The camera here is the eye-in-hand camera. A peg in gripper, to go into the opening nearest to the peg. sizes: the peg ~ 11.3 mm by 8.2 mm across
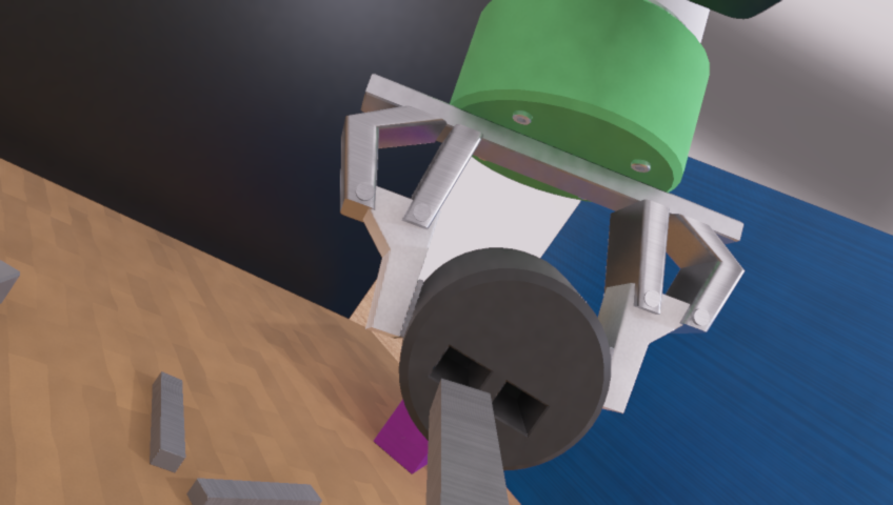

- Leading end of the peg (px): (459, 402)
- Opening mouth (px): (460, 374)
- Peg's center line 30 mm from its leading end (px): (464, 473)
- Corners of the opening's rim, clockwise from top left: (449, 346), (491, 372), (471, 401), (429, 376)
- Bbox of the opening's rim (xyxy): [429, 346, 491, 401]
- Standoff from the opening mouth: 12.6 mm
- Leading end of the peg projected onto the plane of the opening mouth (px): (457, 380)
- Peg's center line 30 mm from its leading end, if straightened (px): (465, 470)

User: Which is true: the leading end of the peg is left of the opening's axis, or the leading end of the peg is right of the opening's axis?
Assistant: Left

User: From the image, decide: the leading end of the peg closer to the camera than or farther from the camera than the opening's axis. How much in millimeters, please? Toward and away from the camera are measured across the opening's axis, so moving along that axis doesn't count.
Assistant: Farther, 1.6 mm

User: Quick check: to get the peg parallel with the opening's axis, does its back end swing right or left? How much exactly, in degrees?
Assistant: Right, 1°

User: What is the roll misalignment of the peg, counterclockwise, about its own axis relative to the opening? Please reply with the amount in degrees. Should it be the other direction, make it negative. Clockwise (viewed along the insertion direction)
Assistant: 14

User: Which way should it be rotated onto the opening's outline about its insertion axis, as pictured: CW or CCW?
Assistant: CW

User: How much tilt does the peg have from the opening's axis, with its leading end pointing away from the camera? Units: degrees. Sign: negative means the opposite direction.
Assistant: -1
